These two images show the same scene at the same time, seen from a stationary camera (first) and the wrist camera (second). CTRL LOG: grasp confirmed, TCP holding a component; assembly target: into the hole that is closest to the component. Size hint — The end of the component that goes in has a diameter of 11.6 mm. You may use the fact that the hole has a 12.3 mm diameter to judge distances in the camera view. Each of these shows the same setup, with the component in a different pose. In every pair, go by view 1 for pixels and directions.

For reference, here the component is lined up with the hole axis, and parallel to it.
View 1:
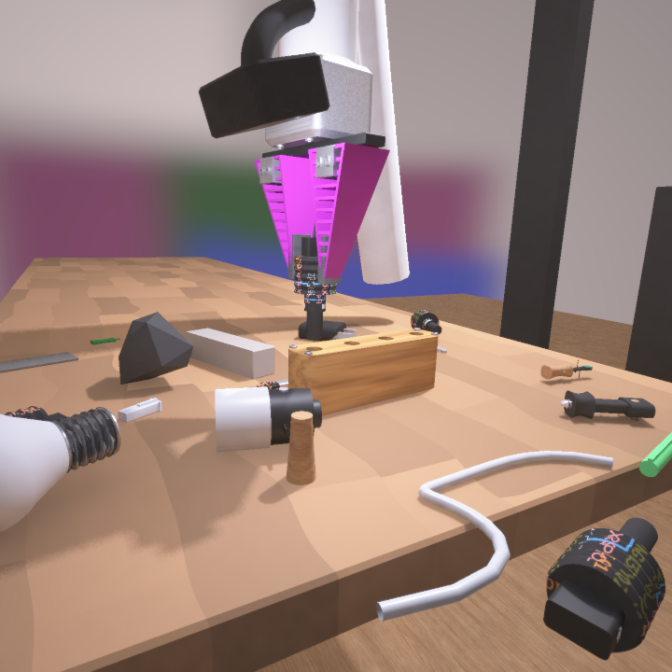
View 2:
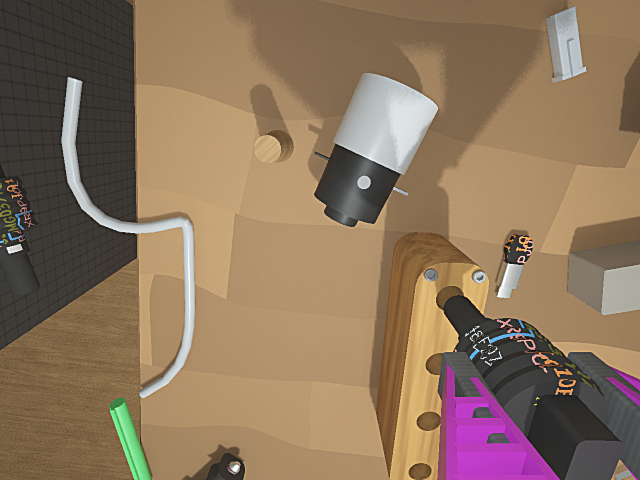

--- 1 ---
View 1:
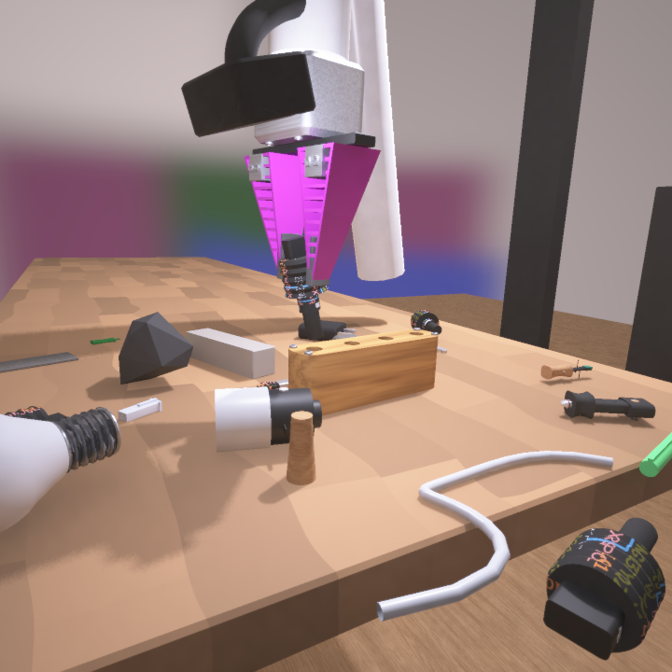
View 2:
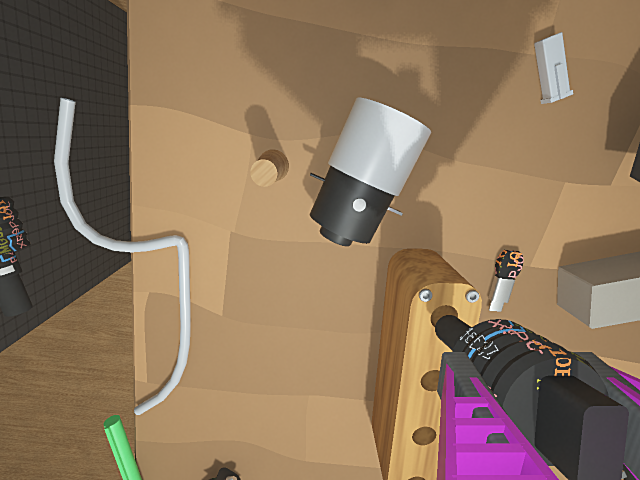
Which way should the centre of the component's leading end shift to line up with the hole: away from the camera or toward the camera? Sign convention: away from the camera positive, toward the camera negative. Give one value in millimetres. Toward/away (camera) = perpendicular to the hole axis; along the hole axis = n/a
1.8
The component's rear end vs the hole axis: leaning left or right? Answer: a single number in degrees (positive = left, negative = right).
12
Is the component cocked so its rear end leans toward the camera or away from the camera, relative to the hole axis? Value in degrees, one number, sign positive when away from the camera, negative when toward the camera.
-5
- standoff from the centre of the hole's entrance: 8.8 mm

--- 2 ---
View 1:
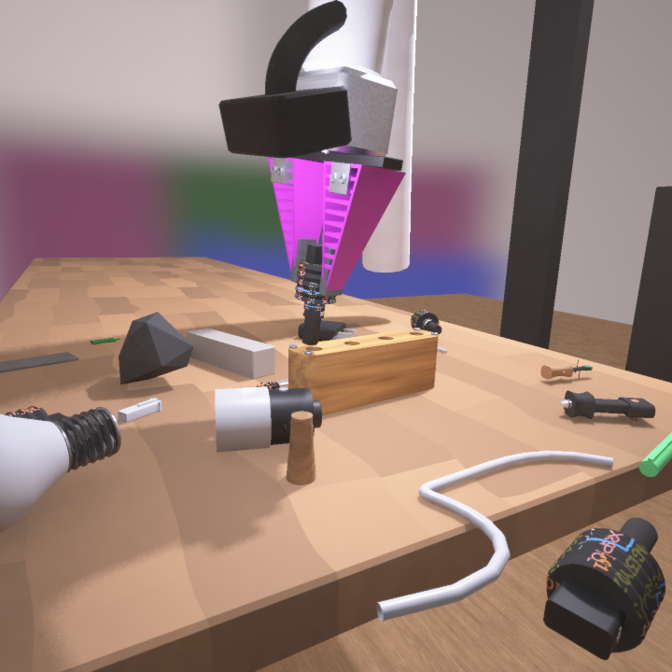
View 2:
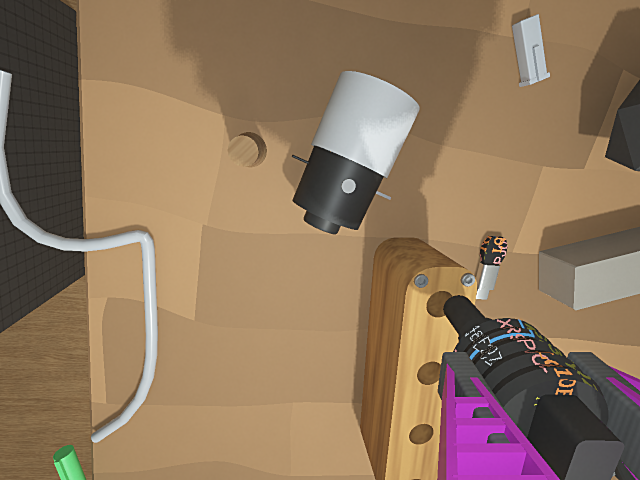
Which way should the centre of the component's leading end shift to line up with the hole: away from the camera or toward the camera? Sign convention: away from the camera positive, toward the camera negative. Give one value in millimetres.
-4.7
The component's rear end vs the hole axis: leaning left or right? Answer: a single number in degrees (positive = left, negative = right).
-6
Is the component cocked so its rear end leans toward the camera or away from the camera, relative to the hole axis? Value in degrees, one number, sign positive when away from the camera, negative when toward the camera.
-5
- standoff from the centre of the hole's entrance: 3.1 mm
